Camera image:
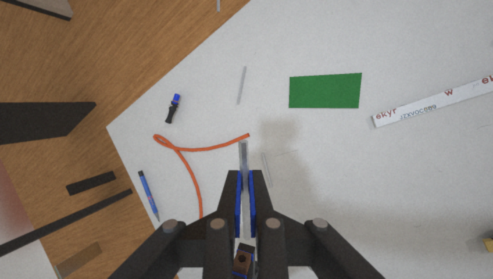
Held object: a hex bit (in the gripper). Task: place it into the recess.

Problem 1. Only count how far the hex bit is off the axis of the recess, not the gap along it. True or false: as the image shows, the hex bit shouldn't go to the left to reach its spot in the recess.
False
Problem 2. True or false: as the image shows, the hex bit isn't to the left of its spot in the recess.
True
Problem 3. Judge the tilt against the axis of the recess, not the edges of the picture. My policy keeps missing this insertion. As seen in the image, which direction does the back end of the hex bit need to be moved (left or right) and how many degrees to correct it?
Right, 2.9 degrees
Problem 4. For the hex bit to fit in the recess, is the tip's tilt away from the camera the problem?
No
